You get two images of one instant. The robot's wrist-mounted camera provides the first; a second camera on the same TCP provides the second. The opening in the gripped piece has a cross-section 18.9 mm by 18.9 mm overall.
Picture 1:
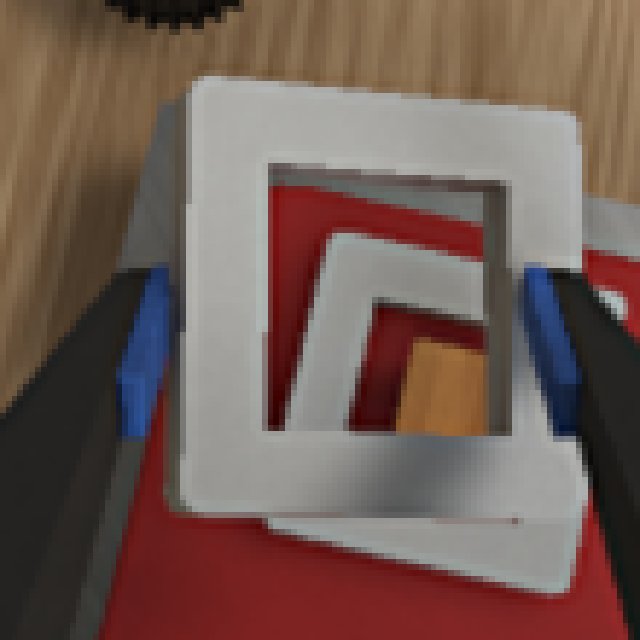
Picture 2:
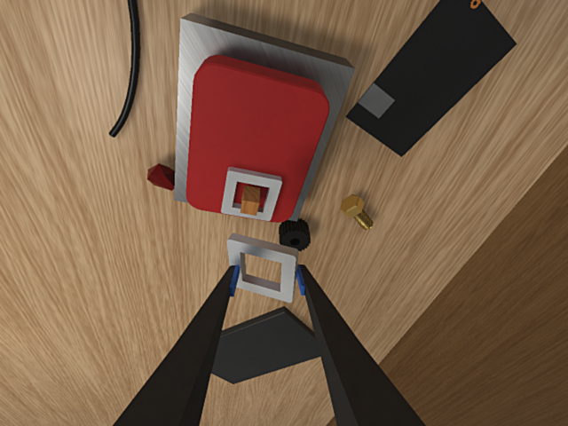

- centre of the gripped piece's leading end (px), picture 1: [368, 309]
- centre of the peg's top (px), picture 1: [452, 396]
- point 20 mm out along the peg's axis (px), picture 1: [465, 365]
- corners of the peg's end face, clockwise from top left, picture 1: [415, 338], [510, 359], [489, 454], [394, 432]
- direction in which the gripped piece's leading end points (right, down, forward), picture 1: [-0.35, 0.15, 0.92]
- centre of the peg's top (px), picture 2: [249, 208]
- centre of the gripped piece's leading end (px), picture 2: [264, 265]
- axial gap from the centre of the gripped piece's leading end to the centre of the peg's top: 40 mm
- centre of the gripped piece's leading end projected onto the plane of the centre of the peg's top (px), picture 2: [264, 209]
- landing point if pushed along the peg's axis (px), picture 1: [363, 383]
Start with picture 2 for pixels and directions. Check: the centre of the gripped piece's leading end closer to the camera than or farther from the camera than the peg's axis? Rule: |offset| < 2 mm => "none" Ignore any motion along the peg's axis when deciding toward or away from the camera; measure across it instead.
none
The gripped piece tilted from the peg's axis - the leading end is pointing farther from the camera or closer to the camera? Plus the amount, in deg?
farther, 2°
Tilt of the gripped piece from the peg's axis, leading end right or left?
right
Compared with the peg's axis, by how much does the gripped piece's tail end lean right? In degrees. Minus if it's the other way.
-21
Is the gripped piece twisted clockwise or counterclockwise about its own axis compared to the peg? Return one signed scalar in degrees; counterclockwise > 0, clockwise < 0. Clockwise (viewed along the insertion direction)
13
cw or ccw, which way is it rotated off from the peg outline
ccw
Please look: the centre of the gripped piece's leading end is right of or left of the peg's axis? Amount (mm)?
right, 8 mm
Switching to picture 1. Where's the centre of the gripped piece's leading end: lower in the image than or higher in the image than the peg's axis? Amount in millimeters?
higher, 1 mm
